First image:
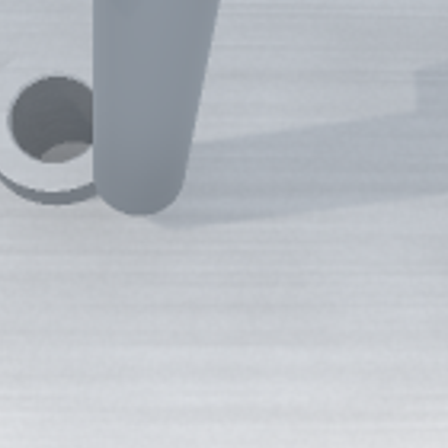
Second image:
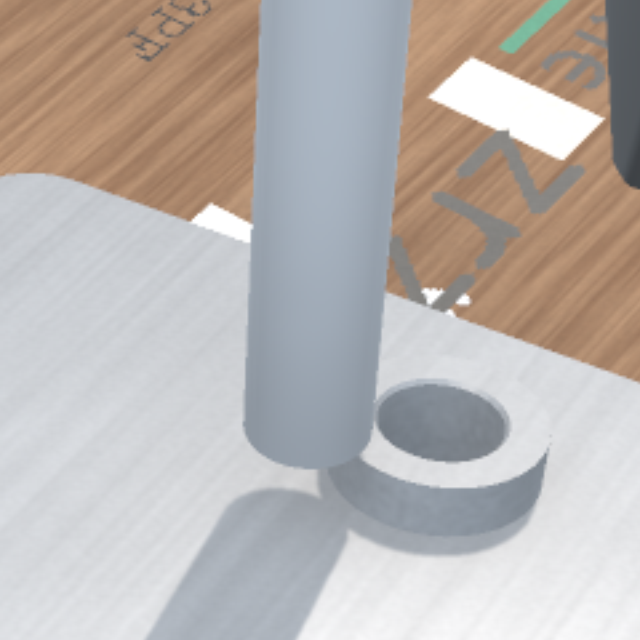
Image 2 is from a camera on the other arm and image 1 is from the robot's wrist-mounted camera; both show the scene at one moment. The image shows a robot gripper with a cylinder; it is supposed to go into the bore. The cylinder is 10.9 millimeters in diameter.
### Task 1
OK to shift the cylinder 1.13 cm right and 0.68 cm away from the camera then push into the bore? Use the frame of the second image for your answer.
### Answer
Not yet. Tilt the cylinder's tail end 3.9° away from the camera, pivoting on its tip. Then make that move, and slide it straight in.
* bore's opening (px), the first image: (55, 117)
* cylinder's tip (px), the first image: (138, 171)
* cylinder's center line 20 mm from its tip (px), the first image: (145, 108)
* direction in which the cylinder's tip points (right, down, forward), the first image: [-0.10, 0.27, 0.96]
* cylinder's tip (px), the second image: (307, 425)
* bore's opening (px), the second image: (441, 419)
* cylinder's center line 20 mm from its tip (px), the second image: (320, 230)
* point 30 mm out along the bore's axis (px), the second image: (489, 110)
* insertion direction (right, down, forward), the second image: [-0.07, 0.72, 0.69]
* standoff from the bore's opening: 0.25 cm
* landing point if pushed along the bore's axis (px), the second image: (305, 449)
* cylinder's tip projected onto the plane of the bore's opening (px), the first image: (139, 179)
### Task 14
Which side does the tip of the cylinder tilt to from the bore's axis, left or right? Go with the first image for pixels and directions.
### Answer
left
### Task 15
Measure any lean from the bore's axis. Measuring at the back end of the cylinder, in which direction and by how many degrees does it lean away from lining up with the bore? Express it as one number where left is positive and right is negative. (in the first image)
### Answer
-4.1°
